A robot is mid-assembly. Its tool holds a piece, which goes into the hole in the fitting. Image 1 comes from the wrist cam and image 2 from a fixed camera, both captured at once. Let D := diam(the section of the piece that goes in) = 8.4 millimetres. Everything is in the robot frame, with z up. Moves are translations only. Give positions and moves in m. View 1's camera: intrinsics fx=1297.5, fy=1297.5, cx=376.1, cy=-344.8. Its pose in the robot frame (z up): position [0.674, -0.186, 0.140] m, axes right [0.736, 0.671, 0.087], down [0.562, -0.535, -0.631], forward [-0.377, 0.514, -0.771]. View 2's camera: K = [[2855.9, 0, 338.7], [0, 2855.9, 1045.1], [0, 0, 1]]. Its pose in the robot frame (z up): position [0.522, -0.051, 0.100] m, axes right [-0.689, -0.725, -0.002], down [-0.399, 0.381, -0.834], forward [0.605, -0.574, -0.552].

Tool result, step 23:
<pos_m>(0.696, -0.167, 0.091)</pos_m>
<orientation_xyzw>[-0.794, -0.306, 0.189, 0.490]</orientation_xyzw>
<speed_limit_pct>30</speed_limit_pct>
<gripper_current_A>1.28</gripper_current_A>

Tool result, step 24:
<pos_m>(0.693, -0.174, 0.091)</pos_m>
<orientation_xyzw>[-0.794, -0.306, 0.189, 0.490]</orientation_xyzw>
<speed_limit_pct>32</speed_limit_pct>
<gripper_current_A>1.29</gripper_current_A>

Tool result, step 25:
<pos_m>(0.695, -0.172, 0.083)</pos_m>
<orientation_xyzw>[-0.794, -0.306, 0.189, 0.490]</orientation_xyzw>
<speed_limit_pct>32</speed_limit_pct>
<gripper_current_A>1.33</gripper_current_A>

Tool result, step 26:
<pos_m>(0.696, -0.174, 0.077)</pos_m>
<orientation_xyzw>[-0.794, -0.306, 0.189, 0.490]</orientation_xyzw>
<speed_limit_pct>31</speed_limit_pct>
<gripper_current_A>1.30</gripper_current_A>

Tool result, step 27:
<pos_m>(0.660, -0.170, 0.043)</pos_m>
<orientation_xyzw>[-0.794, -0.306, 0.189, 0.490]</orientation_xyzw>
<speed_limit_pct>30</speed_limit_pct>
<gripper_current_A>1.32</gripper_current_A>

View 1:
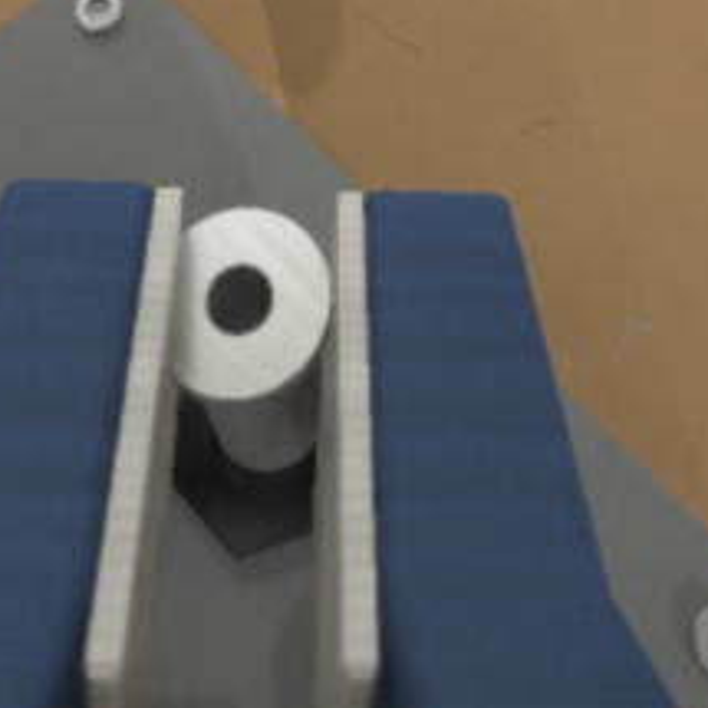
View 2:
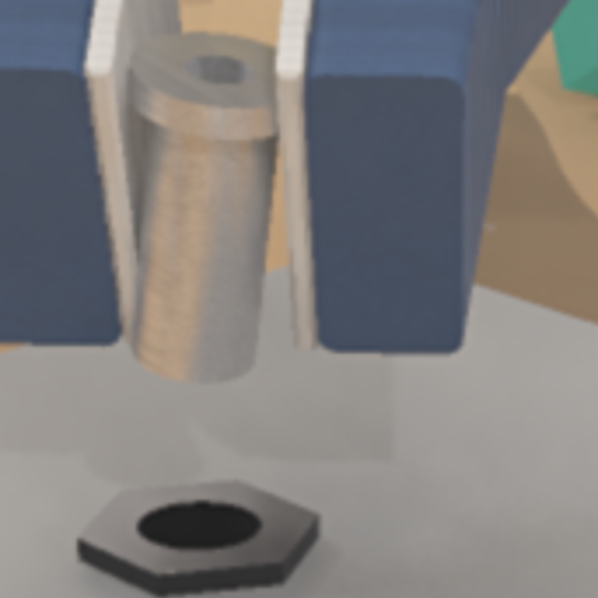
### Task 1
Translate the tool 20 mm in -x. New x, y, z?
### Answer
(0.640, -0.170, 0.043)

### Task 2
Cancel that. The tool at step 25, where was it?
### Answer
(0.695, -0.172, 0.083)
